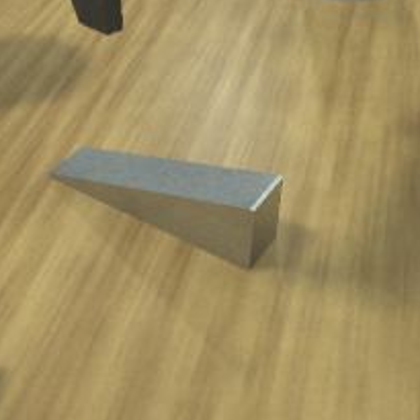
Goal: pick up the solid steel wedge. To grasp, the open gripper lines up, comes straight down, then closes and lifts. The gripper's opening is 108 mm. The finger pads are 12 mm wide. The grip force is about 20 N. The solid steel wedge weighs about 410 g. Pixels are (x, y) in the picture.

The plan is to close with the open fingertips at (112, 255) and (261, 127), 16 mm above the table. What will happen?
It's held firmly, and lifts cleanly.
